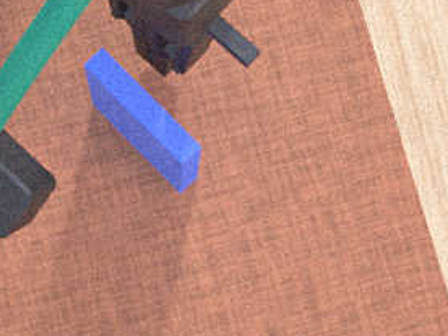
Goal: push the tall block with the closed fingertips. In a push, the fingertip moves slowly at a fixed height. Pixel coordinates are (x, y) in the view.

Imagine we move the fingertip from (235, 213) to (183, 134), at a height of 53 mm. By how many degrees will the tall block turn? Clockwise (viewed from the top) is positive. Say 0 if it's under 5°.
-6
